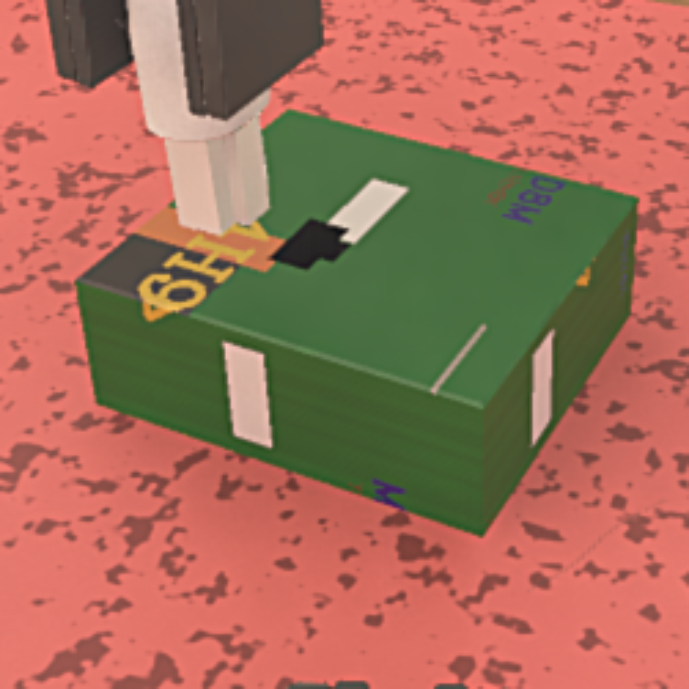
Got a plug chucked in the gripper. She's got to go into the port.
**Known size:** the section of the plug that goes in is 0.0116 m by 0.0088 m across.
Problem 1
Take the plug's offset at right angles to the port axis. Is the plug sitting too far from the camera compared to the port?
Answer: No
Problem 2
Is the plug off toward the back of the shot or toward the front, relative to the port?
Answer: Toward the front
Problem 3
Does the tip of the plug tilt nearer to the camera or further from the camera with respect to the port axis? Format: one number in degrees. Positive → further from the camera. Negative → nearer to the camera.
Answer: -2.0
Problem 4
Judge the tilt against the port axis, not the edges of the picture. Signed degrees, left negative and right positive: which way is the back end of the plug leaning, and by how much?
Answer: -2.7°
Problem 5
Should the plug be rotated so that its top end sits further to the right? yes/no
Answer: yes
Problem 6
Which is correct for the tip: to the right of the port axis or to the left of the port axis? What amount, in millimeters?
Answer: left, 11 mm
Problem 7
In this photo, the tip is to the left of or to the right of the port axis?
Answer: left
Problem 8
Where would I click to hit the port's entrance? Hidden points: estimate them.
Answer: [309, 243]
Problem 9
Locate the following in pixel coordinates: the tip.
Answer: [225, 210]
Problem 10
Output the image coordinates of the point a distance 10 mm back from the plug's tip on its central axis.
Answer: [215, 146]
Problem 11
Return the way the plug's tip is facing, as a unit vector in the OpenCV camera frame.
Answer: [0.03, 0.86, 0.50]
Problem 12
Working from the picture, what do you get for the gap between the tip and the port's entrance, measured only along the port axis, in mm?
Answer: 11 mm
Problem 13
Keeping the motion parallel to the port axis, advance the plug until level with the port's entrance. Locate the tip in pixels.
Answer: [232, 276]
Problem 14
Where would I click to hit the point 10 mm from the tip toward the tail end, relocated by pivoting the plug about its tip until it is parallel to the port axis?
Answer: [219, 146]
